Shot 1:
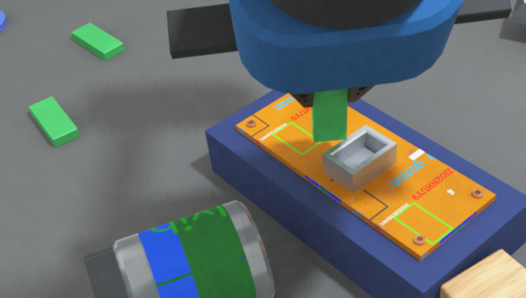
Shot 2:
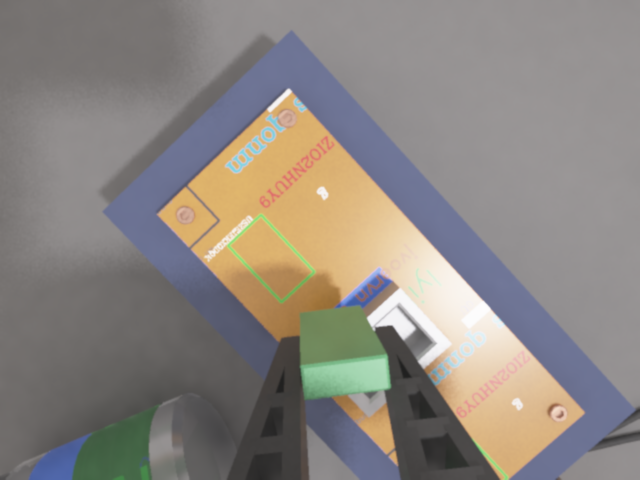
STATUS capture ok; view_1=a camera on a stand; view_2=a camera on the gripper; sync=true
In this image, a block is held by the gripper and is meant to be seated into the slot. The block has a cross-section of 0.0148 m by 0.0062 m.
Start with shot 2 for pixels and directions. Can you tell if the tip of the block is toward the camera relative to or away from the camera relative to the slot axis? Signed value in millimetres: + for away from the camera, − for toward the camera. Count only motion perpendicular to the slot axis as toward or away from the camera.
-11.5

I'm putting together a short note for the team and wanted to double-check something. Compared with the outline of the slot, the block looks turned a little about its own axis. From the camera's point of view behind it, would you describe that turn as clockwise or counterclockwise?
Clockwise

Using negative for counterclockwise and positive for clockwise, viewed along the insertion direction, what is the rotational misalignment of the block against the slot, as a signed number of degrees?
+36.2°

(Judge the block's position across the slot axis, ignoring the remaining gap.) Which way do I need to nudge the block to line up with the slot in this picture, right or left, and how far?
Right, 10.4 mm

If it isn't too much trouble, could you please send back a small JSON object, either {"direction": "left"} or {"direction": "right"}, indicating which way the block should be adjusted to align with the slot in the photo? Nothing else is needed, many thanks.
{"direction": "right"}

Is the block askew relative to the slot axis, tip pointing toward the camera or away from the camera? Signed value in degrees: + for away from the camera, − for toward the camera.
-1.5

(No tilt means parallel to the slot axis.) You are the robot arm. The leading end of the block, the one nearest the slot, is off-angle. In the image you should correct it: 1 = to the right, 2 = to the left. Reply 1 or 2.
1

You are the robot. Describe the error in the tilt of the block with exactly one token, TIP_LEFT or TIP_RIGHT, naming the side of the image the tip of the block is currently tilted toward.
TIP_LEFT
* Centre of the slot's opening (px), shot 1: (359, 148)
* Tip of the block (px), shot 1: (329, 137)
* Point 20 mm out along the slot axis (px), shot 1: (358, 113)
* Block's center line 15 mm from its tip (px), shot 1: (329, 111)
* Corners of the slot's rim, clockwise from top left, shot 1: (332, 154), (366, 130), (387, 143), (352, 167)
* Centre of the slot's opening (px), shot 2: (384, 353)
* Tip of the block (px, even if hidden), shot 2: (331, 320)
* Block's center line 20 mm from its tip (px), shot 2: (337, 345)
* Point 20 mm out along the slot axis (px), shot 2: (396, 383)
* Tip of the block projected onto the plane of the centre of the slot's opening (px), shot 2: (331, 320)
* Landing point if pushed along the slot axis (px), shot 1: (329, 137)
